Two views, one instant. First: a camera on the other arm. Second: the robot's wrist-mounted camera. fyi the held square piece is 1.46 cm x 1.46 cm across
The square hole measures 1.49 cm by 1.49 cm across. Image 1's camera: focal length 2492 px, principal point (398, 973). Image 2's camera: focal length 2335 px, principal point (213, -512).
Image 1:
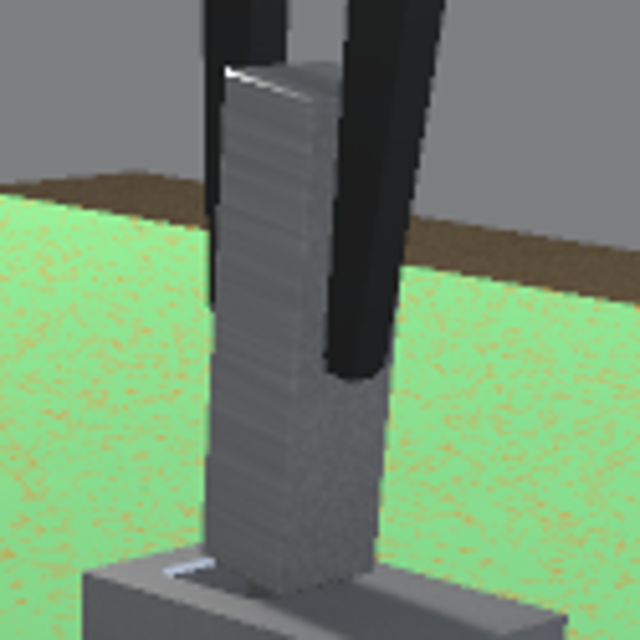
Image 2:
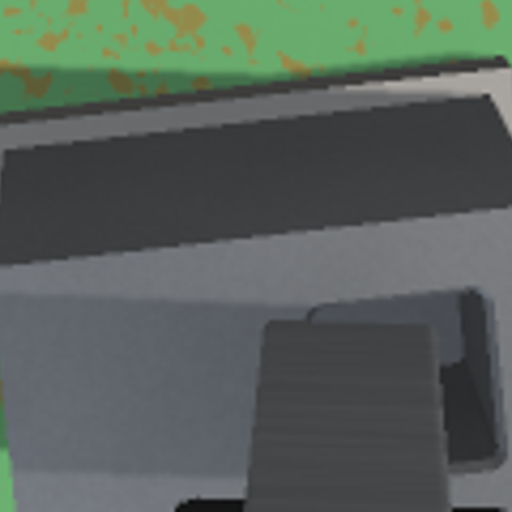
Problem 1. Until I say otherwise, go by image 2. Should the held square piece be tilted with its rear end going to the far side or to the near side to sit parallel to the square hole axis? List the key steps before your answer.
Tip at (348, 406)
10 mm back along its center line: (348, 457)
If it were straight, that would be at (362, 462)
The difference has a component of 8.0 px to the near side
At about 12.11 px/mm, that's 8.0 / 12.11 = 0.7 mm
Its rear end leans asin(0.7 / 10) = 4° that way, so its tip points to the far side
Final answer: Far side
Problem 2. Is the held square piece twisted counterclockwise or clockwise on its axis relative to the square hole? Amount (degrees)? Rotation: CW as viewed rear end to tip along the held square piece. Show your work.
Across its tip, its midline runs from (262, 403) to (435, 409)
Matched to the square hole, that would run from (263, 413) to (435, 400)
So it's rolled about 6° clockwise
Final answer: Clockwise, 6°
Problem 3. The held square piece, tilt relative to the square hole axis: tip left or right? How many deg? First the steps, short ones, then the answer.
Tip at (348, 406)
10 mm back along its center line: (348, 457)
If it were straight, that would be at (362, 462)
The difference has a component of 12.1 px left
At about 12.5 px/mm, that's 12.1 / 12.5 = 1.0 mm
Its rear end leans asin(1.0 / 10) = 6° that way, so its tip points right
Final answer: Right, 6°
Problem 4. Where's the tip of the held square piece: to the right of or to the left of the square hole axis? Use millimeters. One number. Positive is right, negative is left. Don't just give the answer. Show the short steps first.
Tip at (348, 406), square hole at (406, 387)
Gap along the axis ≈ 2.4 mm
Pushed straight in, it lands at (345, 394)
Its miss has a component of 60.3 px left
Scale that way ≈ 11.71 px/mm
Offset = 60.3 / 11.71 = 5.1 mm
Final answer: -5.1
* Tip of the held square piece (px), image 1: (287, 562)
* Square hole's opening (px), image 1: (254, 573)
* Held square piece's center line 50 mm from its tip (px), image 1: (319, 109)
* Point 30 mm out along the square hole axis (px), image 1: (259, 308)
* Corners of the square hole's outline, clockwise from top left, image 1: (163, 571), (253, 549), (346, 575), (255, 599)
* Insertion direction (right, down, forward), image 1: [-0.04, 0.91, 0.42]
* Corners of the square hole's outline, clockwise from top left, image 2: (311, 313), (484, 292), (500, 461), (328, 482)
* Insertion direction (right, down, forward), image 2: [-0.05, -0.06, 1.00]
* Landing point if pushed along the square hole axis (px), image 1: (287, 583)
